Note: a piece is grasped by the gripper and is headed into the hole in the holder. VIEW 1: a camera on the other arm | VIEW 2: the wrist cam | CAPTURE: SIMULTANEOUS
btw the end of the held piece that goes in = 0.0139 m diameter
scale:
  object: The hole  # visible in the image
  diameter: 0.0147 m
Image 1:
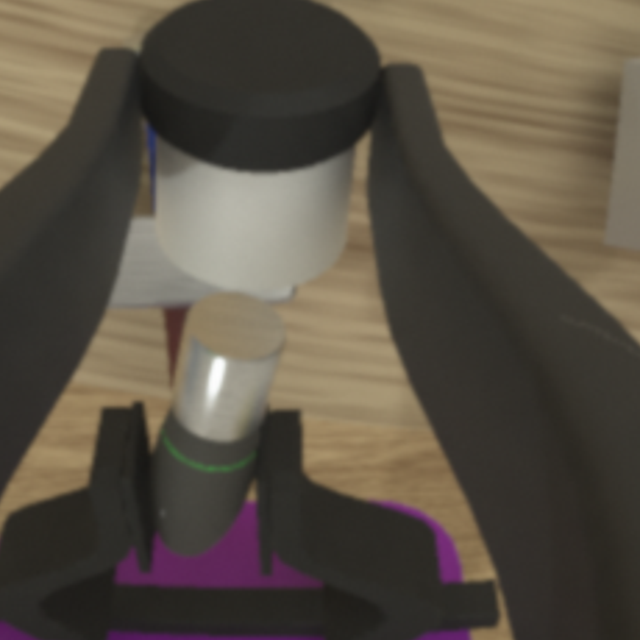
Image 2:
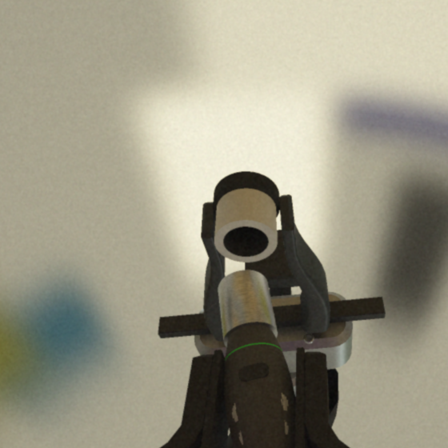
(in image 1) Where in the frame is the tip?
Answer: (237, 324)
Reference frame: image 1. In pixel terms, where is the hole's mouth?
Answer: (251, 227)
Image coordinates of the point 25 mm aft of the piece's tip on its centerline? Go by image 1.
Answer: (210, 437)
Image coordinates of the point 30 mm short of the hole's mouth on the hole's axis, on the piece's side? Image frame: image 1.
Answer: (243, 404)
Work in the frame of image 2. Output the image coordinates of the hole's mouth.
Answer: (246, 242)
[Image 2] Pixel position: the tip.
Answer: (242, 285)
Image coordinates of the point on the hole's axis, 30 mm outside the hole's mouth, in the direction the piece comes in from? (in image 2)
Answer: (244, 317)
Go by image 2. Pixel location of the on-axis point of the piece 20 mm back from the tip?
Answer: (252, 347)
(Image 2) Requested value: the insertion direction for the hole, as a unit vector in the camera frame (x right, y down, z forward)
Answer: [-0.06, -0.72, 0.69]
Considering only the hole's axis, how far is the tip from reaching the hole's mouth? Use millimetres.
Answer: 27 mm
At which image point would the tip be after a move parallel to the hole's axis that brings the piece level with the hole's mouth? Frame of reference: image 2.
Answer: (244, 216)
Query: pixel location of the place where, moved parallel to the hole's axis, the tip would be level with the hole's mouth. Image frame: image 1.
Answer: (244, 164)
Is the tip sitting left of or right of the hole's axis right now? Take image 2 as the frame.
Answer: left
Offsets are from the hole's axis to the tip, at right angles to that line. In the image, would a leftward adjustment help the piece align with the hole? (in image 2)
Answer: No
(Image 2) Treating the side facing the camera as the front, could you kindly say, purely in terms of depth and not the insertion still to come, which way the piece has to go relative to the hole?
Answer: Toward the back
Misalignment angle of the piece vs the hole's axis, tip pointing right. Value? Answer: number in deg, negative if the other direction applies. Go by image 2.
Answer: -8
